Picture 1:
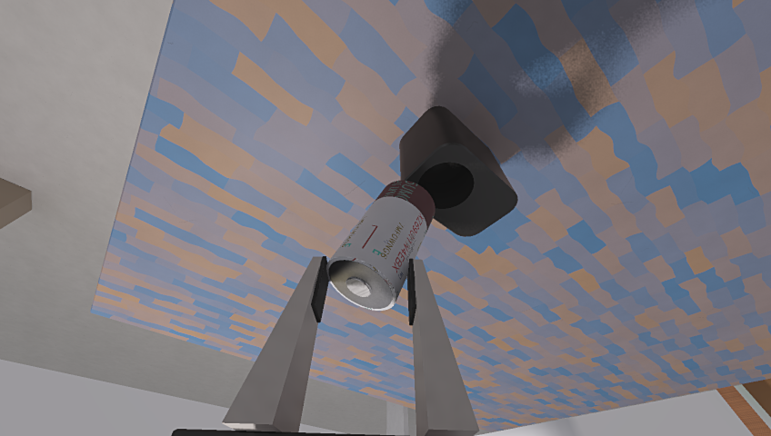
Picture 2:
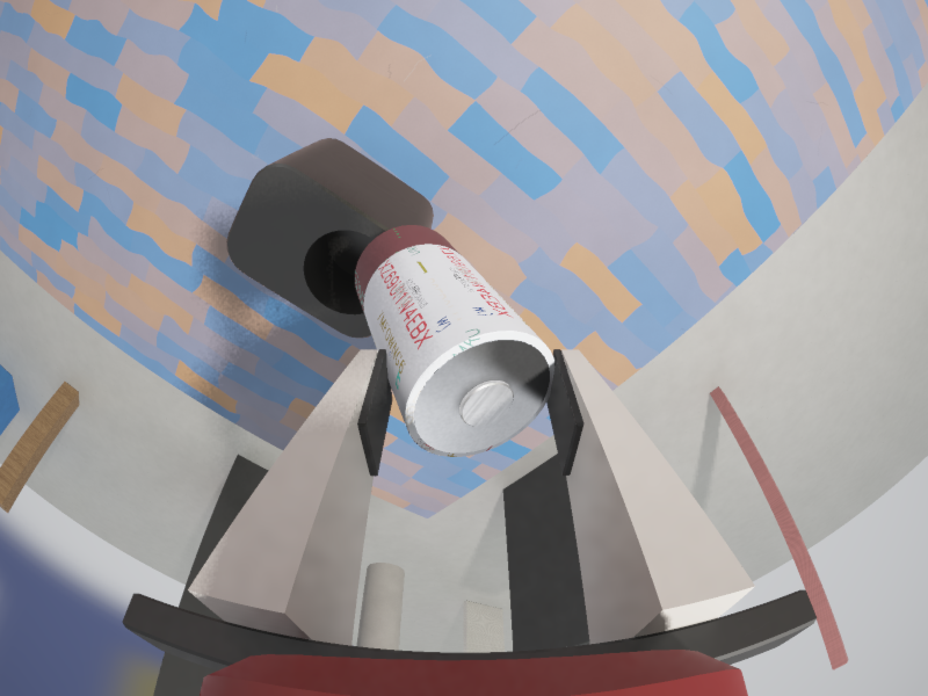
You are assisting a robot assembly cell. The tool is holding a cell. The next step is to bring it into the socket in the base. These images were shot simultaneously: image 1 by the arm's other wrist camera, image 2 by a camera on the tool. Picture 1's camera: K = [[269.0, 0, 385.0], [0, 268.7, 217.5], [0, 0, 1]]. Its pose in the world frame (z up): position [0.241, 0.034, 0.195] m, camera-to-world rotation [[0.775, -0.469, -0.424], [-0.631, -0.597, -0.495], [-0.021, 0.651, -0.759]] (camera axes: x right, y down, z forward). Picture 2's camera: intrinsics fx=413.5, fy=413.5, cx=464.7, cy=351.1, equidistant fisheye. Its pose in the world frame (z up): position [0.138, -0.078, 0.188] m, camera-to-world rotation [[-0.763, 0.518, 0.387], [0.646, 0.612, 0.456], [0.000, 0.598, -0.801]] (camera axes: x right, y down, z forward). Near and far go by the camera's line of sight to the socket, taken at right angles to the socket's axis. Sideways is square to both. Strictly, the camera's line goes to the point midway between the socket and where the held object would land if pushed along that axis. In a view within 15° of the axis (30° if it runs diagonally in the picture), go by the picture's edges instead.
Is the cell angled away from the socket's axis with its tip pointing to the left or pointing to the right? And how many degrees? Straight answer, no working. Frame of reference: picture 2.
Left, 19°
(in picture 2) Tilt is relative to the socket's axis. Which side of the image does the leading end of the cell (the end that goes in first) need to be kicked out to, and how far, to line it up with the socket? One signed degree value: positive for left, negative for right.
-19°
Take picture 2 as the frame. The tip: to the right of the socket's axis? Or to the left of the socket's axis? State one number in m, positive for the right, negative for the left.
+0.0182
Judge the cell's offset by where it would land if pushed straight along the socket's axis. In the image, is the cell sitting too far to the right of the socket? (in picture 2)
Yes
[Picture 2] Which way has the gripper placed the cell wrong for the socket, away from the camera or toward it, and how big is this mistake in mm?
Toward the camera, 14.9 mm.
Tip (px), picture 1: (407, 205)
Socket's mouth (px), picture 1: (445, 187)
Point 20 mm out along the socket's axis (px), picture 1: (450, 207)
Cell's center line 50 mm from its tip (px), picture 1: (370, 266)
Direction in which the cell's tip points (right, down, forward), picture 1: [0.39, -0.59, 0.71]
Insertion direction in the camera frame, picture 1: [0.02, -0.65, 0.76]
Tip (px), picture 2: (406, 274)
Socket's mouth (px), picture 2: (347, 274)
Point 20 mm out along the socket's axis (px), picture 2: (332, 302)
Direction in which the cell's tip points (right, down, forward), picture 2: [-0.37, -0.56, 0.74]
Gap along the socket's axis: 0.0119 m
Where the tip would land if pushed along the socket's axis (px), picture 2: (410, 259)
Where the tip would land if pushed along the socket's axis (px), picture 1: (406, 193)
